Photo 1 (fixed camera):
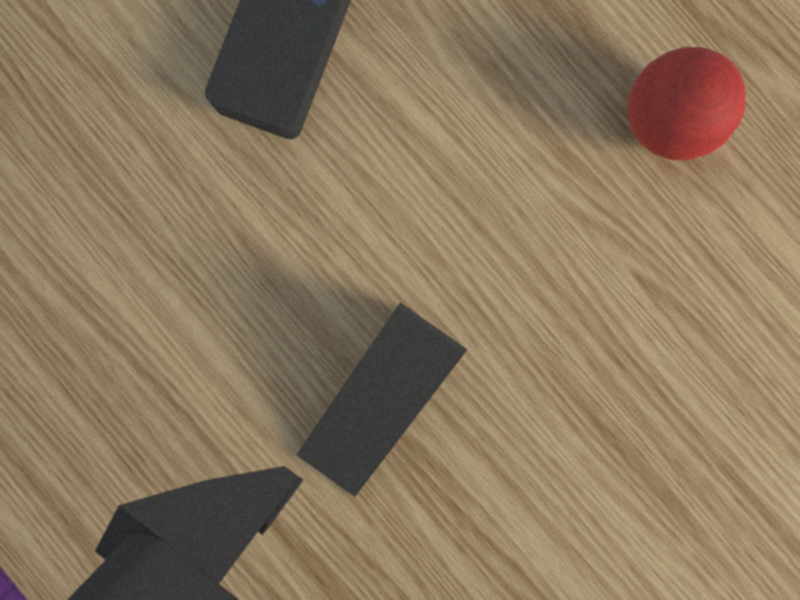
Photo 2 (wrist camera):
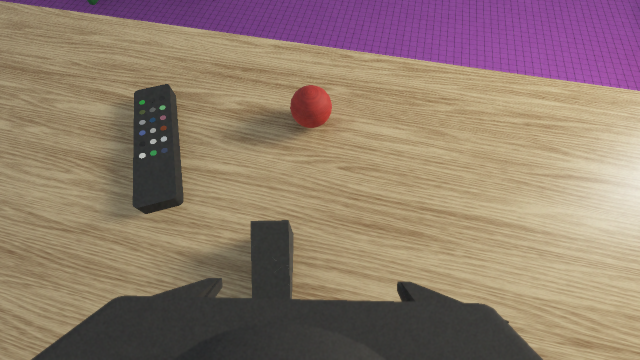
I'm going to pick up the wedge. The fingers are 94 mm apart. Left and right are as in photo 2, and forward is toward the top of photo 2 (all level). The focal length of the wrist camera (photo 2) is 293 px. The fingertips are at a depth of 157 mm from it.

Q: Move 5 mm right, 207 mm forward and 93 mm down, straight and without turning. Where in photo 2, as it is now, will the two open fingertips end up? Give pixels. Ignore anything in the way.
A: (279, 104) and (362, 104)

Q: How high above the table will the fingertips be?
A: 32 mm

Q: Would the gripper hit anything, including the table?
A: No
